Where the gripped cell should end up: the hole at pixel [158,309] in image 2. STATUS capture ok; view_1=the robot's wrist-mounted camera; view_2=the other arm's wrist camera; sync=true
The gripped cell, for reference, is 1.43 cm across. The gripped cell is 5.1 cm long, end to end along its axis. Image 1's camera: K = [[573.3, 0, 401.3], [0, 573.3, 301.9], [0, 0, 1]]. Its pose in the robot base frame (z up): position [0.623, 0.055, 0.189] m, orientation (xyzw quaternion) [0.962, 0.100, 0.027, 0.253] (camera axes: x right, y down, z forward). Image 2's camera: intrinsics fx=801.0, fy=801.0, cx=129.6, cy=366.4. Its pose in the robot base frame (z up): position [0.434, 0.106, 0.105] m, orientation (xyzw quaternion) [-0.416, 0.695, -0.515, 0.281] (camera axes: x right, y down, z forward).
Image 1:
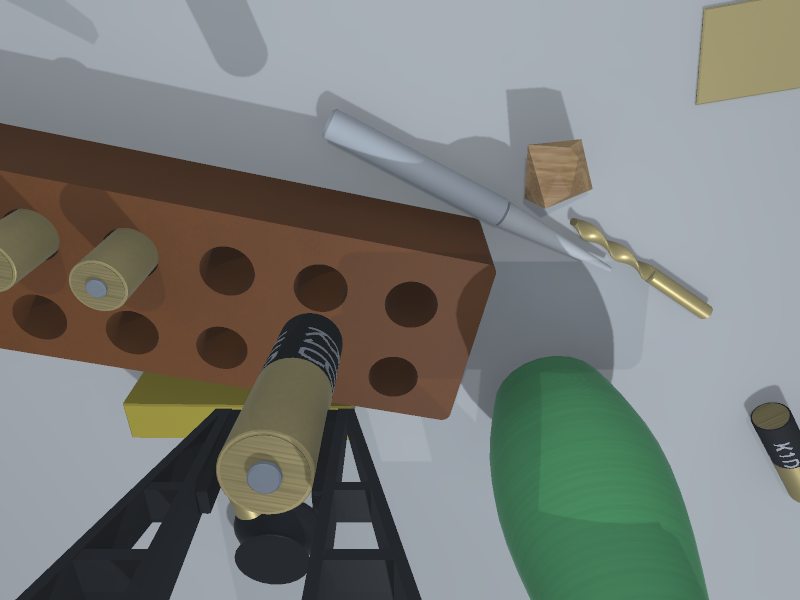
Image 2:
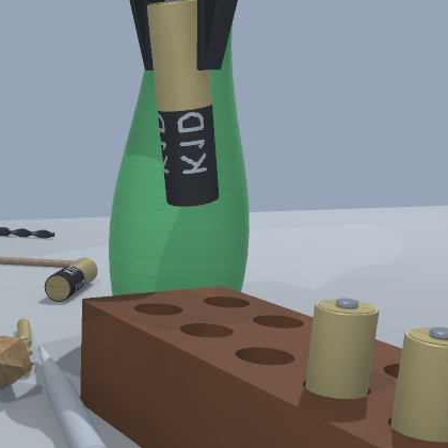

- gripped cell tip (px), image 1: [311, 342]
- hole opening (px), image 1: [411, 305]
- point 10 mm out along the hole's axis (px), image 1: [411, 323]
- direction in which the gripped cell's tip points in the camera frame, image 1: [-0.02, -0.31, 0.95]
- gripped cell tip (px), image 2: [193, 200]
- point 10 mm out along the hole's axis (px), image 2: [159, 278]
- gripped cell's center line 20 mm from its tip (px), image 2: [186, 125]
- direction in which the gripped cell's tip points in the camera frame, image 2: [0.12, 0.90, 0.42]
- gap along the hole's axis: 37.0 mm
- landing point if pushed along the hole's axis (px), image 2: [184, 331]
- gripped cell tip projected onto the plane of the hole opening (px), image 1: [329, 269]

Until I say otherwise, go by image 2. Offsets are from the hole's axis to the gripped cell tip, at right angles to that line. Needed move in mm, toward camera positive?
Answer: -24.6 mm

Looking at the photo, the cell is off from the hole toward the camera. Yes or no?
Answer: Yes

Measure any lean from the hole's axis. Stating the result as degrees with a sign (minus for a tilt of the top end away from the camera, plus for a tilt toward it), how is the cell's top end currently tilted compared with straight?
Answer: +7°

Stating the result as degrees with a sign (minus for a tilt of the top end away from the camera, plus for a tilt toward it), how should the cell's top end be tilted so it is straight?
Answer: -7°

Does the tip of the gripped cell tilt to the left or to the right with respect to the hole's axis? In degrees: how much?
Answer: right, 9 degrees

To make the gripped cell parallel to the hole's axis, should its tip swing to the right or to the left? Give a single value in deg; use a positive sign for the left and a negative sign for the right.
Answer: +9

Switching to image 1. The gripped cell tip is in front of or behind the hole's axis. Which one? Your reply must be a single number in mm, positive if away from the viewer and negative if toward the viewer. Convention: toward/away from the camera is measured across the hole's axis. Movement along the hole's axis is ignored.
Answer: -8.8

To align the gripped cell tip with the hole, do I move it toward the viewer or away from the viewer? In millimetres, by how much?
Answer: away, 8.8 mm
